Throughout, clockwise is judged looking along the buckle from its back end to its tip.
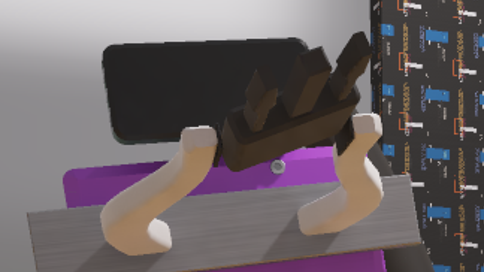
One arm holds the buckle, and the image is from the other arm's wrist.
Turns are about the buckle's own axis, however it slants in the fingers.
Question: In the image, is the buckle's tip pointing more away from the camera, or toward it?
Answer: toward
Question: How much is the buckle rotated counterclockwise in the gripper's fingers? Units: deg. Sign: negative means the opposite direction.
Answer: -16
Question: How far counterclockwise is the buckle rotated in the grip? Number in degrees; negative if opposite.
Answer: -16
